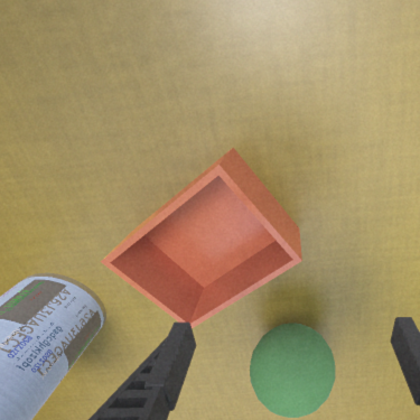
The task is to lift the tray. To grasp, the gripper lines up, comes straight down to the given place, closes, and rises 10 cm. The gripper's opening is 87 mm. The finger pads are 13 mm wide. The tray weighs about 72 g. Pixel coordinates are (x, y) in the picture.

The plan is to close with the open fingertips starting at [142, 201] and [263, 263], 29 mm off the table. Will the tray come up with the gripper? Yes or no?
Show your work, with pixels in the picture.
Way in: a finger hits the tray at [261, 279].
Answer: No
